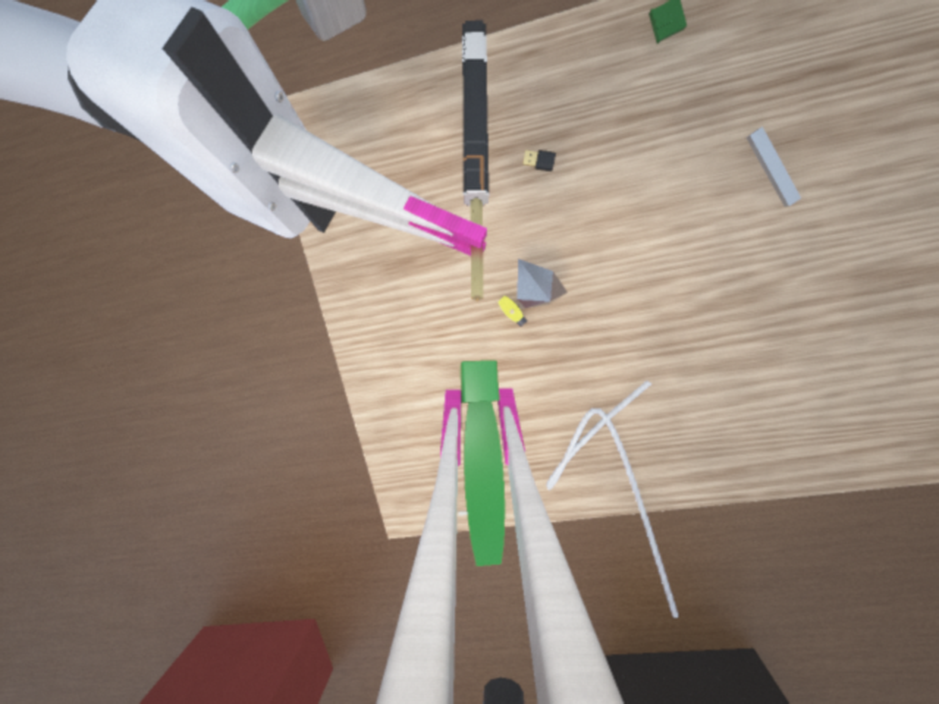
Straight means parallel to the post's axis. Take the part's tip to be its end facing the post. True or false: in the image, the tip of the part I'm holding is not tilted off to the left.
False
